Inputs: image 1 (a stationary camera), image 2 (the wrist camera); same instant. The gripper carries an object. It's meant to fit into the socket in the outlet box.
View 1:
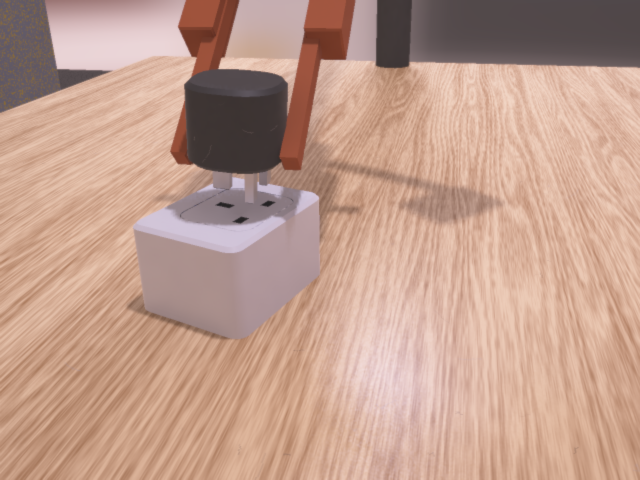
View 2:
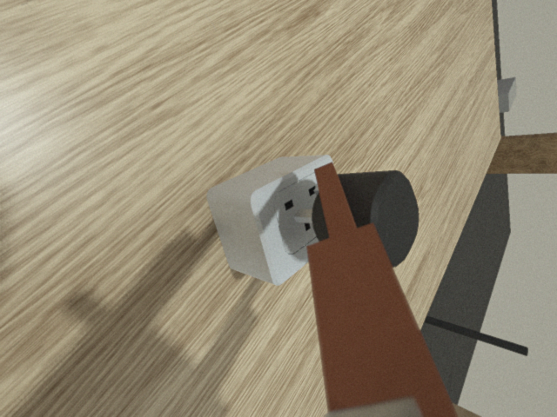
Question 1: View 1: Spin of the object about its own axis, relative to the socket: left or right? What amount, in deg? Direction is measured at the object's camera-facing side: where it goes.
right, 18 degrees
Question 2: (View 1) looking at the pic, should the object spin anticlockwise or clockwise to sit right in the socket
clockwise
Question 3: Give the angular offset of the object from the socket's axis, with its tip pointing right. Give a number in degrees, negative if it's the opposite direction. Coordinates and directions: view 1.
-3
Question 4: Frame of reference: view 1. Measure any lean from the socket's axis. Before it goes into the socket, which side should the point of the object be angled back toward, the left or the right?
It should be angled back toward the right.
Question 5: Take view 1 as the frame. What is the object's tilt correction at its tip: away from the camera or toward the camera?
The tip needs 2° toward the camera.
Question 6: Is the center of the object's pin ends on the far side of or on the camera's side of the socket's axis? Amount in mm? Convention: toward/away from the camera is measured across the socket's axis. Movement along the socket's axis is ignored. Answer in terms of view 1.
far side, 1.1 mm
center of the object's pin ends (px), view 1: (238, 189)
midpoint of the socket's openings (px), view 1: (237, 207)
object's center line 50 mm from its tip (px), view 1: (236, 80)
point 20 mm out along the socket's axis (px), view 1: (235, 166)
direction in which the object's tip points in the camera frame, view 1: [-0.04, 0.89, 0.45]
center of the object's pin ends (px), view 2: (314, 214)
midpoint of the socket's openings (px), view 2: (304, 212)
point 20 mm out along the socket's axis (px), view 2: (332, 215)
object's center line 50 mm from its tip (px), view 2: (398, 219)
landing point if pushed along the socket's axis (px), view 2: (303, 213)
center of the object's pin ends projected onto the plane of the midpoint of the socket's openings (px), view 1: (239, 207)
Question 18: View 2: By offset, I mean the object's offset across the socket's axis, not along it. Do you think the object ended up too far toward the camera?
Yes
